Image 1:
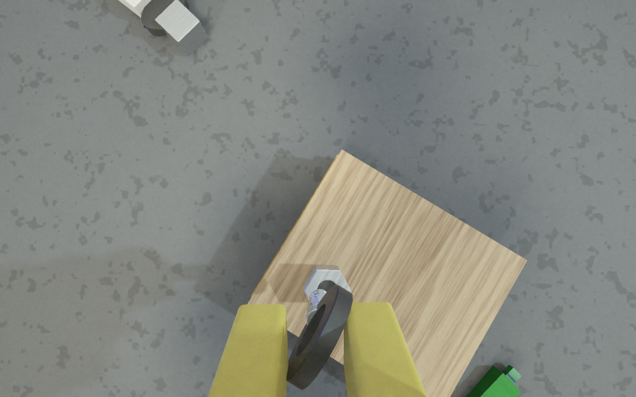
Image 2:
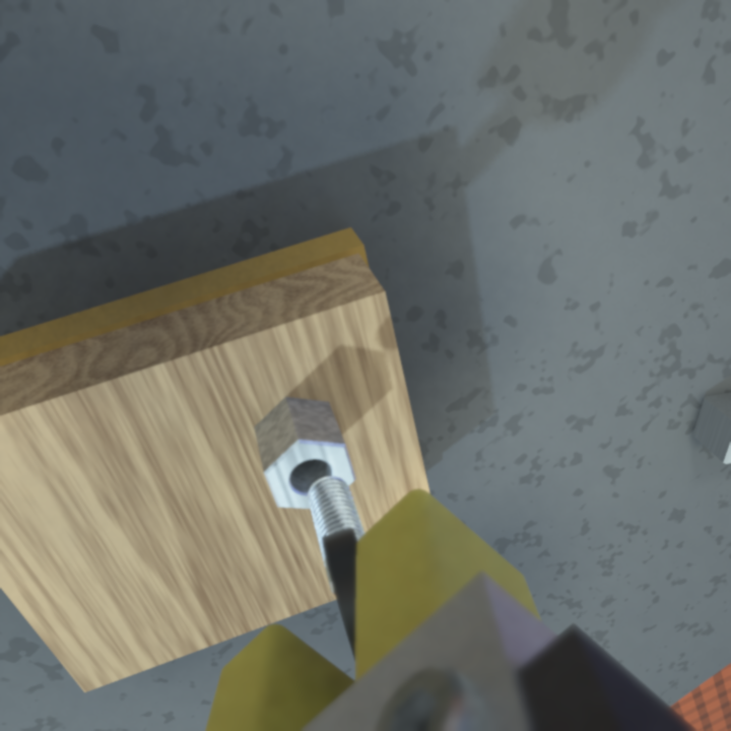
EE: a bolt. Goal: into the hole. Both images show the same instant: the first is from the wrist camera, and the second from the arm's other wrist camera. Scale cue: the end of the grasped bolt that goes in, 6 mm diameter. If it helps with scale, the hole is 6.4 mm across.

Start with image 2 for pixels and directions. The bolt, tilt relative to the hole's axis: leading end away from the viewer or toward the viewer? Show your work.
If it were straight, the bolt would be seen about 43° from end-on
It's seen about 38° from end-on
Its rear end leans 43 - 38 = 5° toward the viewer, so its leading end points away from the viewer
Final answer: away

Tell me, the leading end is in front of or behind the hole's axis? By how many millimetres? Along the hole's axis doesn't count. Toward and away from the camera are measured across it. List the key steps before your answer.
Leading end at (328, 492), hole at (311, 477)
Gap along the axis ≈ 6.7 mm
Pushed straight in, it lands at (318, 463)
Its miss has a component of 11.5 px toward the viewer
Scale that way ≈ 5.15 px/mm
Offset = 11.5 / 5.15 = 2.2 mm
Final answer: 2.2 mm in front

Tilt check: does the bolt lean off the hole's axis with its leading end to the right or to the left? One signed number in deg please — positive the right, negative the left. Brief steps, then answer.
Leading end at (328, 492)
10 mm back along its center line: (342, 539)
If it were straight, that would be at (345, 543)
The difference has a component of 1.6 px to the left
At about 7.91 px/mm, that's 1.6 / 7.91 = 0.2 mm
Its rear end leans asin(0.2 / 10) = 1° that way, so its leading end points to the right
Final answer: 1

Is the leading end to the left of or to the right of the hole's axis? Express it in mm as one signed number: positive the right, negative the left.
1.7

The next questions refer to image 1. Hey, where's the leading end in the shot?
(319, 298)

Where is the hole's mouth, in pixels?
(327, 290)

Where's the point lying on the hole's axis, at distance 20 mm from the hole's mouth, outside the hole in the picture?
(331, 306)

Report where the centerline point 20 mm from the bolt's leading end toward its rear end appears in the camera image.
(318, 324)

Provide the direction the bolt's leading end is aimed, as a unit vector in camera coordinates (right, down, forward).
[0.03, -0.02, 1.00]

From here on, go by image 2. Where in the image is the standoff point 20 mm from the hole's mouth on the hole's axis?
(342, 578)

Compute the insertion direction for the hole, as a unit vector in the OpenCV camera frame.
[-0.26, -0.50, 0.83]

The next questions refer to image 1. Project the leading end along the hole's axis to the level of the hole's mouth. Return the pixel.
(319, 294)

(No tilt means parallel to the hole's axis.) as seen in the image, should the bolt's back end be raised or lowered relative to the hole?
it should be raised.

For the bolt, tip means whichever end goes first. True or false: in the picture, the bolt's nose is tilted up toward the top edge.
True

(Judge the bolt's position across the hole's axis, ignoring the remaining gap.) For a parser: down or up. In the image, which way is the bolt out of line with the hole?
down

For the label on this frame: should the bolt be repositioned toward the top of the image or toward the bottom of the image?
Top
